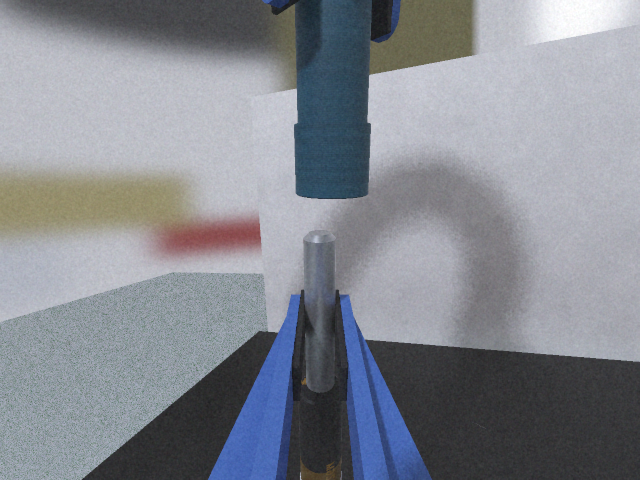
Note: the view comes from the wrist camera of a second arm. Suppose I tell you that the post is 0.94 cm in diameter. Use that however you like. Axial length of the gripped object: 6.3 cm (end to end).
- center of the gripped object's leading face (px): [331, 194]
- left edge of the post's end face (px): [308, 232]
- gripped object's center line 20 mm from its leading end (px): [332, 117]
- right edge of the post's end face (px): [330, 232]
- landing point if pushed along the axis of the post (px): [331, 230]
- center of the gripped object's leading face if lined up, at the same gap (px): [319, 195]
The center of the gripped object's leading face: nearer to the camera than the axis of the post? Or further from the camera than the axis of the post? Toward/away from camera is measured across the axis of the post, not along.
further
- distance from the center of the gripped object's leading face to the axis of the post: 4 mm
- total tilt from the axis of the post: 0°
